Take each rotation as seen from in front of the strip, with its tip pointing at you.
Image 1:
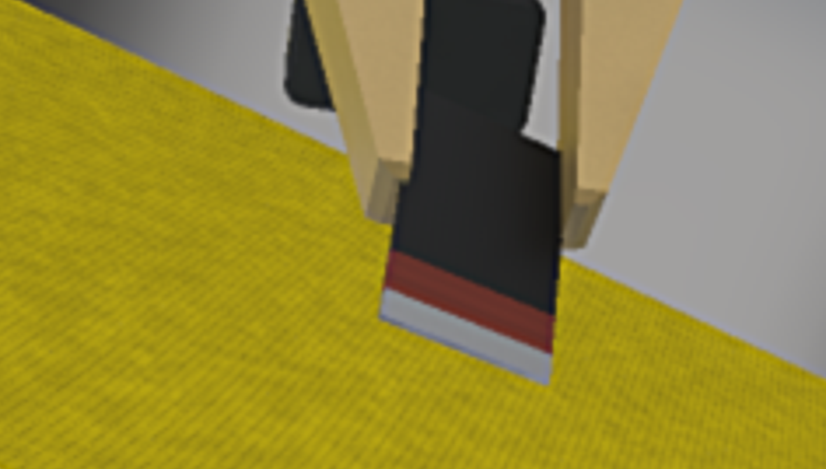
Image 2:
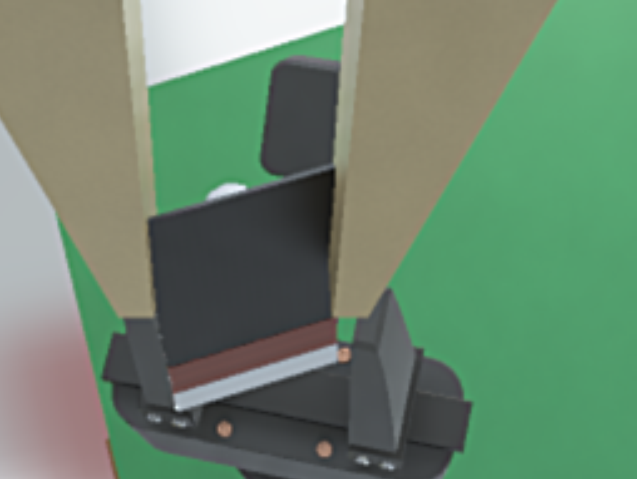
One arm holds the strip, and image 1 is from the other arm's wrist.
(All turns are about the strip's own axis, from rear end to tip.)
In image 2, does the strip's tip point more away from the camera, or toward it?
Away
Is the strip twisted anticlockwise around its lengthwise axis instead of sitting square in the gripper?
No
